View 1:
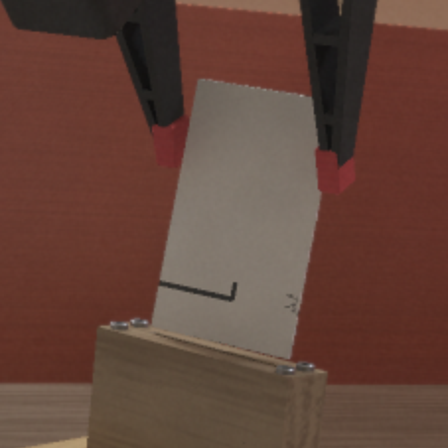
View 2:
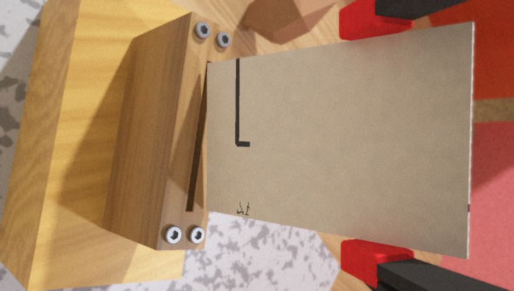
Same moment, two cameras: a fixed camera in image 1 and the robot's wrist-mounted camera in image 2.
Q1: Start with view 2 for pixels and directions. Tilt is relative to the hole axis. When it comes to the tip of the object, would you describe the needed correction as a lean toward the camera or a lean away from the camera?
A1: Away
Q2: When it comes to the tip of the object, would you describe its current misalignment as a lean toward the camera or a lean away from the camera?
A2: Toward
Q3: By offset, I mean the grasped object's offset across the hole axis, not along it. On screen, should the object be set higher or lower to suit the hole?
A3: higher
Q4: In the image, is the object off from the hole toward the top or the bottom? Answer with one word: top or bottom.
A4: bottom
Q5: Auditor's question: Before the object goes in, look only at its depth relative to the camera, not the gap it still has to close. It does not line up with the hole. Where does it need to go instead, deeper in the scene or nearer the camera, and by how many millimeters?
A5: Nearer the camera, 1.8 mm
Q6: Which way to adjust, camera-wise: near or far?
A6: Near.
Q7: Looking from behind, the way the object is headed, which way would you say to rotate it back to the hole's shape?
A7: Clockwise.
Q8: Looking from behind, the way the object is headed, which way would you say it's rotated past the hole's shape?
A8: Counterclockwise.
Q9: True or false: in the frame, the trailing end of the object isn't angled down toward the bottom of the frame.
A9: False
